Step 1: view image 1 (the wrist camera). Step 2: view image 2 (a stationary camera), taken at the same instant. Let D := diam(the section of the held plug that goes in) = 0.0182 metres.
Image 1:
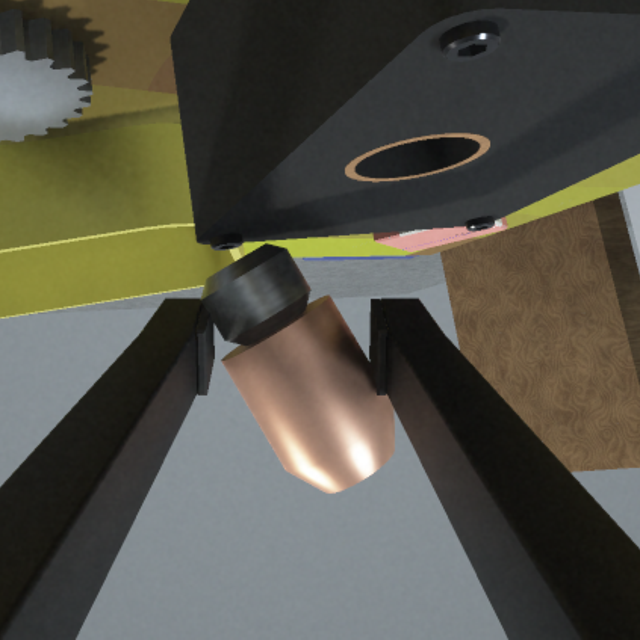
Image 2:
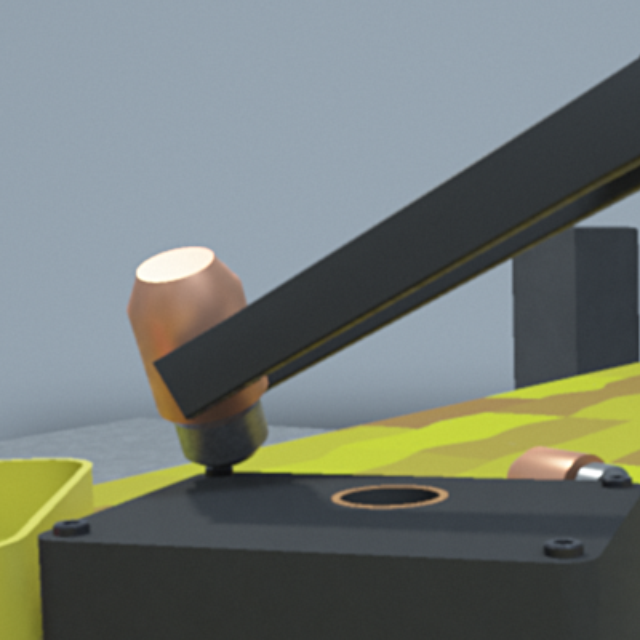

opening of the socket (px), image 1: [416, 158]
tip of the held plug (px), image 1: [236, 261]
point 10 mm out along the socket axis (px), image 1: [429, 223]
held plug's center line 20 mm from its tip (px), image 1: [292, 356]
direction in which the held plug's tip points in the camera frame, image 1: [-0.51, -0.86, 0.05]
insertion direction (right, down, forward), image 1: [-0.15, -0.95, 0.26]
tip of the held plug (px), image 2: [229, 451]
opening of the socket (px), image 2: [390, 496]
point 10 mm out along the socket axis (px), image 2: [388, 443]
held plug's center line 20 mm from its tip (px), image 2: [205, 368]
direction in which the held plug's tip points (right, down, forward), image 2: [0.16, 0.87, 0.46]
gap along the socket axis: 5 mm
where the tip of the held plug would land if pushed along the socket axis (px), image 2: [229, 475]
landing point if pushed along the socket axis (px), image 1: [232, 233]
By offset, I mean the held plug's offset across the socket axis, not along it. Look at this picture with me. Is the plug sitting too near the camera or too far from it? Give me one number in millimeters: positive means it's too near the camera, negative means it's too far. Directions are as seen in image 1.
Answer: -30 mm
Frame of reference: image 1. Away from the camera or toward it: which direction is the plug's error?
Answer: Away from the camera.
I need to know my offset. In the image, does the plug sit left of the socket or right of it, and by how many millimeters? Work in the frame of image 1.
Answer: Left of it, 32 mm
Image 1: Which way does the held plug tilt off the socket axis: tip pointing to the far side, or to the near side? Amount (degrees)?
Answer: 13° to the near side
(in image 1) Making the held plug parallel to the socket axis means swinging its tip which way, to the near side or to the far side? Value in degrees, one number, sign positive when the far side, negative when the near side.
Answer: 13
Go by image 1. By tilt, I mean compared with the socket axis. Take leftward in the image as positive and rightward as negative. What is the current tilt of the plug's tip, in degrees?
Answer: 21°
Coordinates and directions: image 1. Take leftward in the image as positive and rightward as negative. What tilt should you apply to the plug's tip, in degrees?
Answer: -21°
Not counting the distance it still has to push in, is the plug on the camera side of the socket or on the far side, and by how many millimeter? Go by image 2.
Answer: On the far side, 31 mm.
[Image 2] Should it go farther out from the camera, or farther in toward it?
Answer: Farther in toward the camera, 31 mm.
